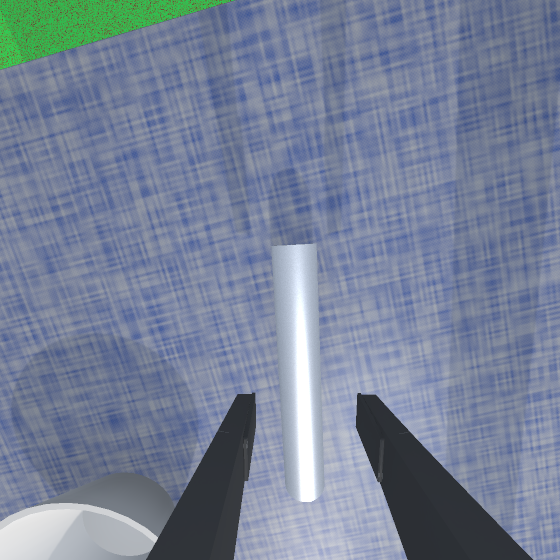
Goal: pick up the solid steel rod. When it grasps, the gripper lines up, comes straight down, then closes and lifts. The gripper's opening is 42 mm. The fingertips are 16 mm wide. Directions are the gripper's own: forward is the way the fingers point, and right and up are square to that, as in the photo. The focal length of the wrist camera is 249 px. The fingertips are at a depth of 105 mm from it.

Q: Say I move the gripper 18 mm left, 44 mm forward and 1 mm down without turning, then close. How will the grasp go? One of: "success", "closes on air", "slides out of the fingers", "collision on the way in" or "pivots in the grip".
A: collision on the way in
